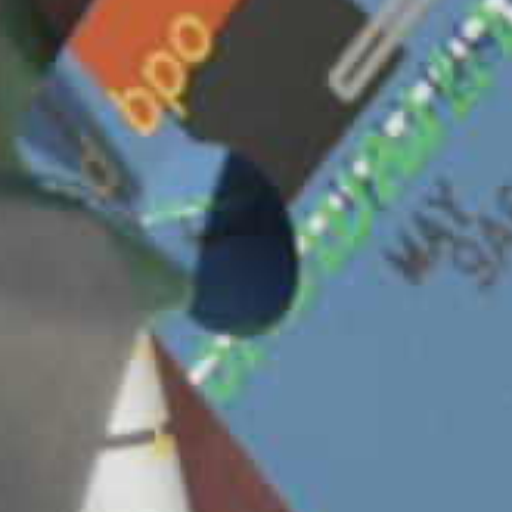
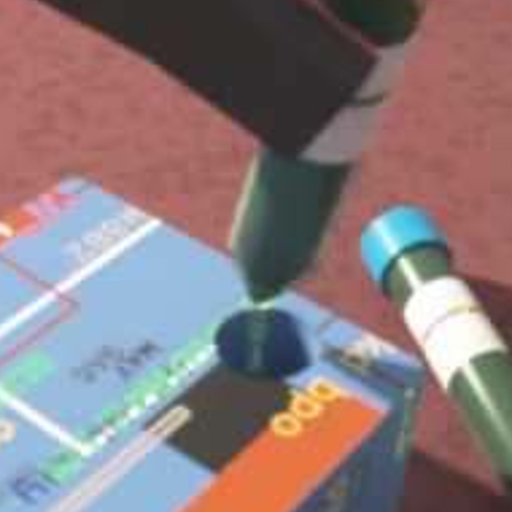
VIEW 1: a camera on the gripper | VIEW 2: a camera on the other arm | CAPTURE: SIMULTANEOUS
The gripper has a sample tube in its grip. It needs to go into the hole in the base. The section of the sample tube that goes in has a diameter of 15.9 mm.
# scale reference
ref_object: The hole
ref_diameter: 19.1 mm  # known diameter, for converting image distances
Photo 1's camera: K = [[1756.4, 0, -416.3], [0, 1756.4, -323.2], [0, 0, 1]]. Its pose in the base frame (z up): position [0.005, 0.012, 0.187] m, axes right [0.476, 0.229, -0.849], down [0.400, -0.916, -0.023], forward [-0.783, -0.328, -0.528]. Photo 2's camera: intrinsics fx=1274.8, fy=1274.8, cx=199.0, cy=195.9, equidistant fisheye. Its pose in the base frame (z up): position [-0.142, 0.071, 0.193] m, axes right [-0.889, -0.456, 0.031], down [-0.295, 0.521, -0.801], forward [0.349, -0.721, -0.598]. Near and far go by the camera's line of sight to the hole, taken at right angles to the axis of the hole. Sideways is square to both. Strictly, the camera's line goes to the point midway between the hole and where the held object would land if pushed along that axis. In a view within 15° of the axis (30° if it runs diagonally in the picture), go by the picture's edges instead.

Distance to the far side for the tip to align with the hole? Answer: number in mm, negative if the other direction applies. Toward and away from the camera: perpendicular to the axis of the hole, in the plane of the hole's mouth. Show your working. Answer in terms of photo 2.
Photo 2: tip at [258, 295], hole at [266, 342]
Photo 1: tip at [179, 290], hole at [218, 240]
Let g be the gap along the axis, d the offset away from photo 2's camera, and s the offset to the right in photo 2
s ≈ -2.1 mm
In photo 2 it looks 8.1 mm out along the axis: 0.73 g + 0.68 d = 8.1
In photo 1 it looks 3.7 mm across the axis (down is positive): 0.9 d - 0.44 s = 3.7
Solving: g = 8.2 mm, d = 3.1 mm
Final answer: -3.1
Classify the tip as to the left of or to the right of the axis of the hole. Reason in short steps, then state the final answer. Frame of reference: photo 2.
Tip at [258, 295], hole at [266, 342]
Gap along the axis ≈ 8.2 mm
Pushed straight in, it lands at [255, 330]
Its miss has a component of 11.8 px left
Scale that way ≈ 5.58 px/mm
Offset = 11.8 / 5.58 = 2.1 mm
Final answer: Left
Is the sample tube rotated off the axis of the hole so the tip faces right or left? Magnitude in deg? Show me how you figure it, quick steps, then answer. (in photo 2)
Tip at [258, 295]
50 mm back along its center line: [325, 111]
If it were straight, that would be at [277, 49]
The difference has a component of 51.6 px right
At about 6.7 px/mm, that's 51.6 / 6.7 = 7.7 mm
Its tail end leans asin(7.7 / 50) = 9° that way, so its tip points left
Final answer: Left, 9 deg
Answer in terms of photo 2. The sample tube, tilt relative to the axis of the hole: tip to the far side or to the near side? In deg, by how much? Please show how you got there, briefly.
If it were straight, the sample tube would be seen about 49° from end-on
It's seen about 35° from end-on
Its tail end leans 49 - 35 = 14° to the near side, so its tip points to the far side
Final answer: Far side, 14 deg
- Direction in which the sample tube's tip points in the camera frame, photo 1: [0.88, 0.28, 0.38]
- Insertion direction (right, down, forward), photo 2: [-0.03, 0.80, 0.60]
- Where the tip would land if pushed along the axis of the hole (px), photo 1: [234, 276]
